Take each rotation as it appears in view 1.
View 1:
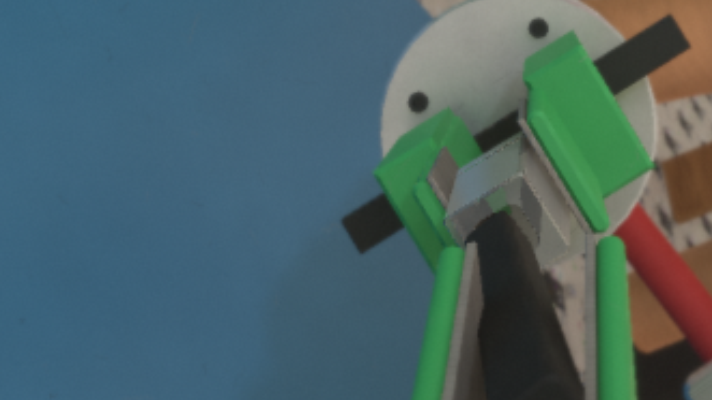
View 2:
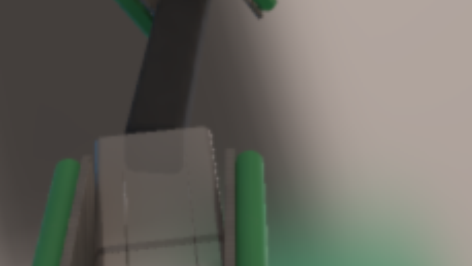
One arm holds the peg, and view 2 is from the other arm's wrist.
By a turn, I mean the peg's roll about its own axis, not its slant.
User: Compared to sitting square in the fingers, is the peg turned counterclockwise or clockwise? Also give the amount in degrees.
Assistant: 32° counterclockwise
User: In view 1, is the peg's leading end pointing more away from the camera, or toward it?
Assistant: away
